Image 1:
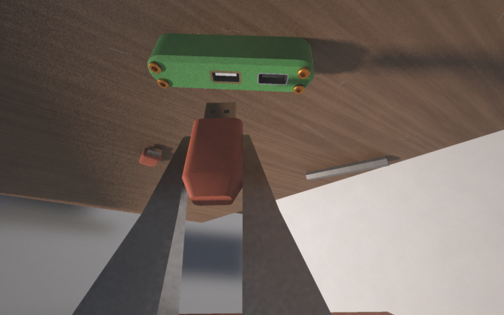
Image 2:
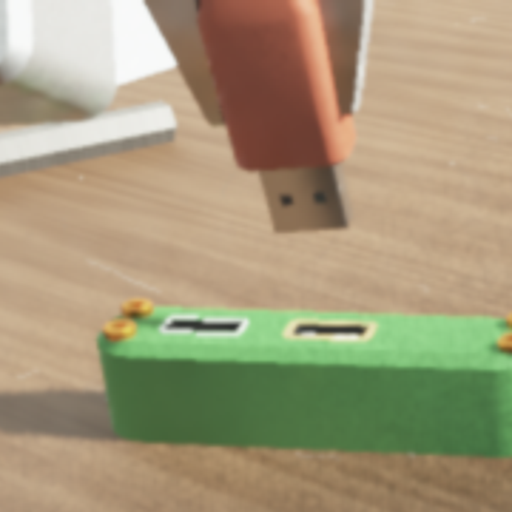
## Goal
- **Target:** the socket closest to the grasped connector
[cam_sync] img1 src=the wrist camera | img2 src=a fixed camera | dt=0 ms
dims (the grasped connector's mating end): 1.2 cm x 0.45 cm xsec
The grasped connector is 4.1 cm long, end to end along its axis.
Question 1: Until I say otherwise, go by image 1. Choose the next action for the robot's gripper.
Tilt the grasped connector's tail end 3° left and 9° away from the camera, pivoting on its tip. Move the grasped connector 1 mm away from the camera. Then guide it straight in.
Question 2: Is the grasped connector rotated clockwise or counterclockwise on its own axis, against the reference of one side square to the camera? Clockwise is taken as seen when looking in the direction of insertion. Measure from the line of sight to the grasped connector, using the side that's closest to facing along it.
counterclockwise
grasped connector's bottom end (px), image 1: (221,106)
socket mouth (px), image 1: (225,77)
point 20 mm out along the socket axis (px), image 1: (219,111)
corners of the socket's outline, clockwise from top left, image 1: (211,72), (238,73), (239,82), (213,81)
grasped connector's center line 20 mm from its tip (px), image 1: (217,144)
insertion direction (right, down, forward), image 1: [0.07, -0.89, 0.45]
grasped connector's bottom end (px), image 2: (314,225)
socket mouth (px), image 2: (330,330)
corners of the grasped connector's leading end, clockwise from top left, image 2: (280,220), (354,215), (348,229), (274,234)
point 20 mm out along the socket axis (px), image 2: (317,211)
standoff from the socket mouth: 18 mm
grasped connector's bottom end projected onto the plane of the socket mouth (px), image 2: (325,332)
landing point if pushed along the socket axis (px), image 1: (227,76)
